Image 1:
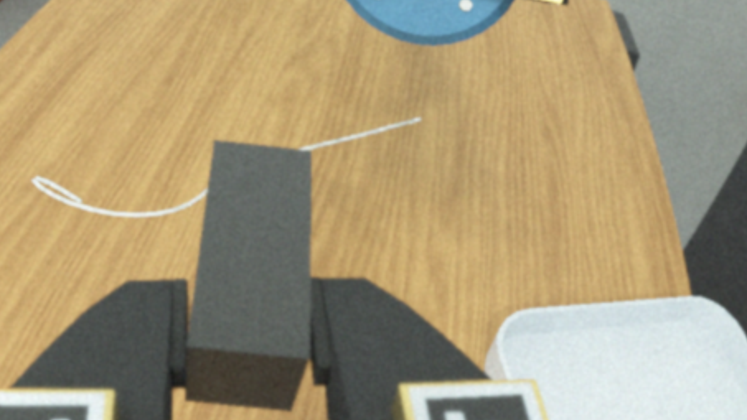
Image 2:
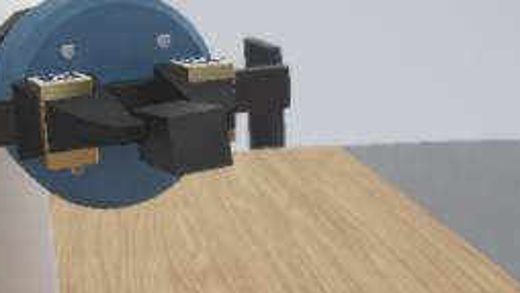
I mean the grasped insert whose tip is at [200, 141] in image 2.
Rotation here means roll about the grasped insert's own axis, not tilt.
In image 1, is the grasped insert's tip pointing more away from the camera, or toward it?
away
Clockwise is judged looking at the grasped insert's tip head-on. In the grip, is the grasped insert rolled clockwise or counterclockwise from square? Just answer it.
counterclockwise
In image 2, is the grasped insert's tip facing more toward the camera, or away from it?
toward
